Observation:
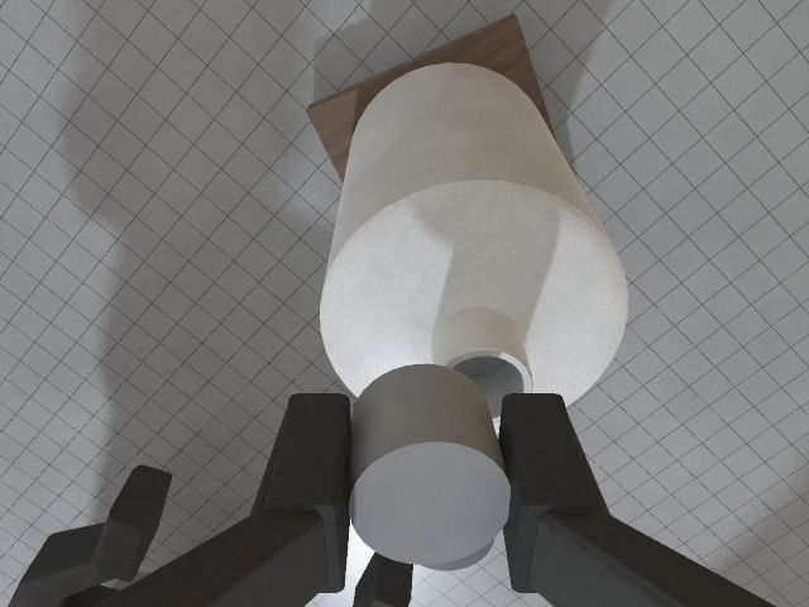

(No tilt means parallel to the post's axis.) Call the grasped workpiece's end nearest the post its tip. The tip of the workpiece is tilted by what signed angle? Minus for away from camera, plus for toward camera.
-5°

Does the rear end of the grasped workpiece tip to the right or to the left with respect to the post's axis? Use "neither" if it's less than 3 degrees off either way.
right

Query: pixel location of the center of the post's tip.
(482, 389)

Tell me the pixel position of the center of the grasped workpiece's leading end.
(420, 421)

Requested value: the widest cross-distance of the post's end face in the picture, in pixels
101

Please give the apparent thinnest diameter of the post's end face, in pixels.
77

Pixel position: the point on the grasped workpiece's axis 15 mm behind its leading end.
(427, 482)

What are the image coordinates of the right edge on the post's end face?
(533, 385)

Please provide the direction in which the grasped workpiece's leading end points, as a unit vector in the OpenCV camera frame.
[-0.05, -0.46, 0.89]

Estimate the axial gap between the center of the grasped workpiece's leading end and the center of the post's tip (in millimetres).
8.2

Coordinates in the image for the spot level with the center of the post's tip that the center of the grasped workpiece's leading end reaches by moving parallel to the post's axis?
(419, 390)

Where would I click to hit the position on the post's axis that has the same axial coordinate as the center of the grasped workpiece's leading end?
(487, 420)
